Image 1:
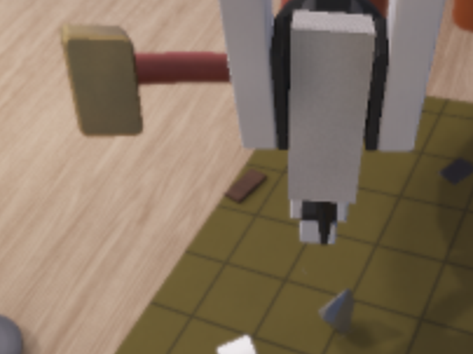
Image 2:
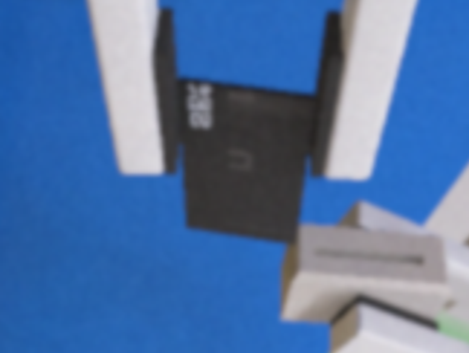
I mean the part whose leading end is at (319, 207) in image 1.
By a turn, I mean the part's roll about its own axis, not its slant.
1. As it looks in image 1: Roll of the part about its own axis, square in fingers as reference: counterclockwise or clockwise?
Counterclockwise

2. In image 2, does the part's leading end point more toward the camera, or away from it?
Away
